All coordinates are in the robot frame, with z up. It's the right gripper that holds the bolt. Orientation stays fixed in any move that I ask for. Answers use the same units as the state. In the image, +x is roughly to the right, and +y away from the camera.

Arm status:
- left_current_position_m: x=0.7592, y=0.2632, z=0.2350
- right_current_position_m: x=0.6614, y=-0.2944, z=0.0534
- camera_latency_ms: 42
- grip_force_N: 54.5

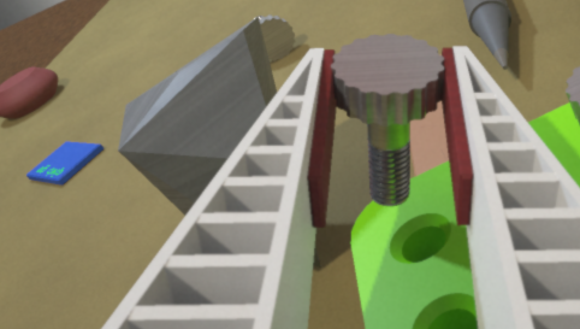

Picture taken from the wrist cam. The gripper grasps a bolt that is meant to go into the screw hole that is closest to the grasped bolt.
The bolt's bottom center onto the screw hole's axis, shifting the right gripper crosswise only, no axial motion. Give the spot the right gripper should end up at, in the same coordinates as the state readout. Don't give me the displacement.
x=0.6633, y=-0.3017, z=0.0534

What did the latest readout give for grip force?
54.5 N
